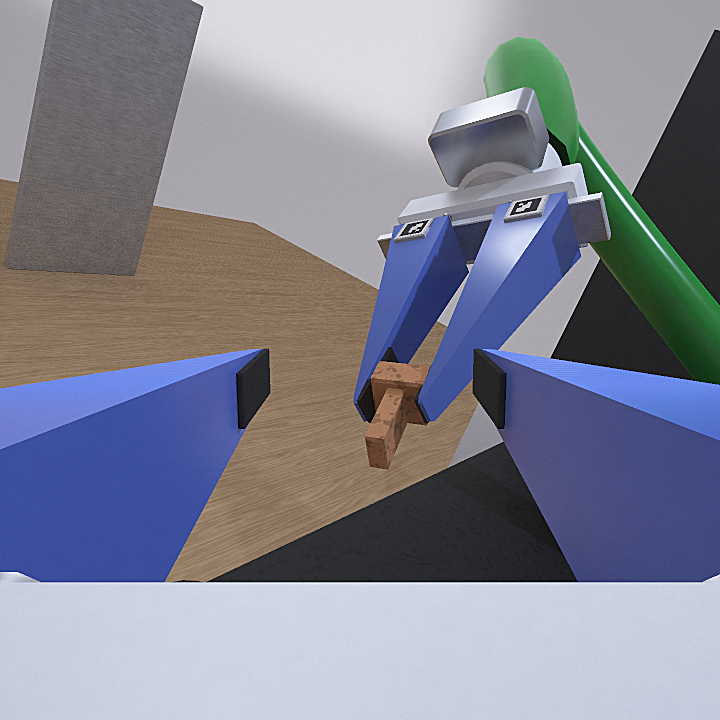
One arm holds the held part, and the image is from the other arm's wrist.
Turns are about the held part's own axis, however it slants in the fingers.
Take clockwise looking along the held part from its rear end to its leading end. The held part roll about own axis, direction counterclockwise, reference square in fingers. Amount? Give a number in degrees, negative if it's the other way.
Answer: 15
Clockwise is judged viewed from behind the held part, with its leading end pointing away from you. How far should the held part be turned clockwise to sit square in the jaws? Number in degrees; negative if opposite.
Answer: 15
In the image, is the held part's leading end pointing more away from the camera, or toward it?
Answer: toward
